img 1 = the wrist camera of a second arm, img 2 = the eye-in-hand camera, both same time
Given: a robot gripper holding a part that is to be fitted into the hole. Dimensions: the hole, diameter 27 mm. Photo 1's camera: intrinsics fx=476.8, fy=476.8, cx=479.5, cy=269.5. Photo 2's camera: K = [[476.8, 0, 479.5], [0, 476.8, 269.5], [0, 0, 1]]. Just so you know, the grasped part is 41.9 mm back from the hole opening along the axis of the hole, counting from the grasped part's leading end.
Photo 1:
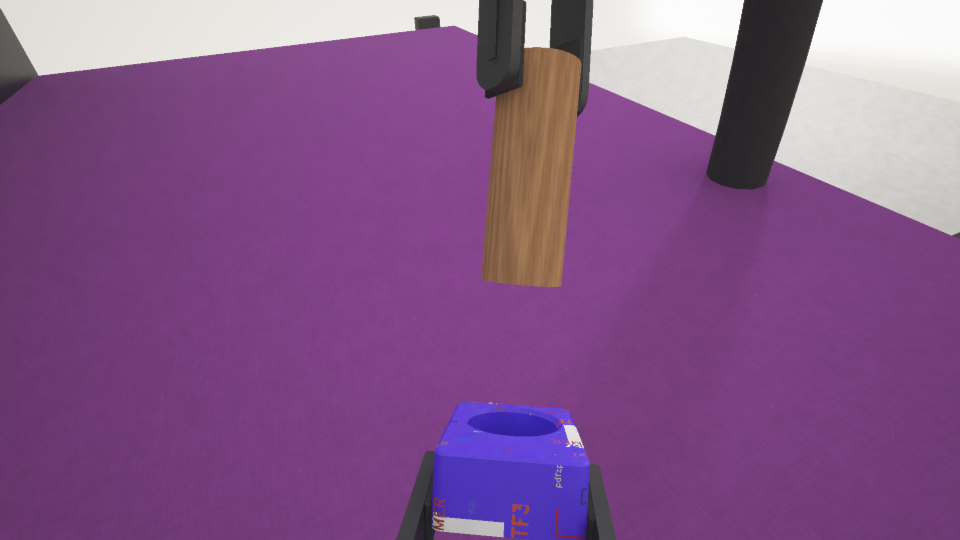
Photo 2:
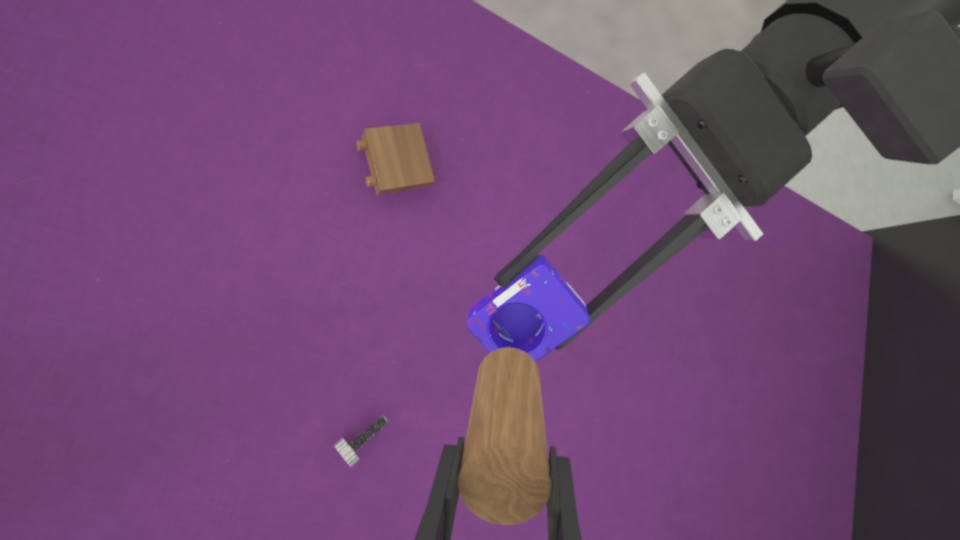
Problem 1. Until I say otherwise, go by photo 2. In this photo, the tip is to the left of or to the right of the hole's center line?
left
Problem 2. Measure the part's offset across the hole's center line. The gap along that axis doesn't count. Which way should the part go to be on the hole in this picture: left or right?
right
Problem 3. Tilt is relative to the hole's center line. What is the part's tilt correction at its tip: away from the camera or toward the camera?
The tip needs 4° toward the camera.
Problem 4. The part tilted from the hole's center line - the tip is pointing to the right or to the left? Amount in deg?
1° left
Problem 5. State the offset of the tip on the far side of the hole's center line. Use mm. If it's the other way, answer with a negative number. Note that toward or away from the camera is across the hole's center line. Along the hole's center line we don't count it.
1.2
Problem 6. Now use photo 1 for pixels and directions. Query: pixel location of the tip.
[520, 282]
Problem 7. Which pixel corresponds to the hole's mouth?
[512, 420]
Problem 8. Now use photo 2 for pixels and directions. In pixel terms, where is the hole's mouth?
[516, 330]
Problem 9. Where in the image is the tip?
[508, 376]
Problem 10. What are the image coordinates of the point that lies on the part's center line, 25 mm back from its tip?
[507, 407]
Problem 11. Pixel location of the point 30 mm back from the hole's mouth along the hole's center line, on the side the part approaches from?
[515, 360]
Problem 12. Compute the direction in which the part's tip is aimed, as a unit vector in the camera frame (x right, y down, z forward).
[0.08, -0.23, 0.97]
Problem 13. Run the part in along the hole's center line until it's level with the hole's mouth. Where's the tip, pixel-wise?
[512, 332]
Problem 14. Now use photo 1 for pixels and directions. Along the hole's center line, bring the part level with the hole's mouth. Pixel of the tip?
[514, 418]
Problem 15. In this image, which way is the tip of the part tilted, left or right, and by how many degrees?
Left, 2 degrees
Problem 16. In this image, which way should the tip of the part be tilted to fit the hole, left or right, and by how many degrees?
Right, 2 degrees
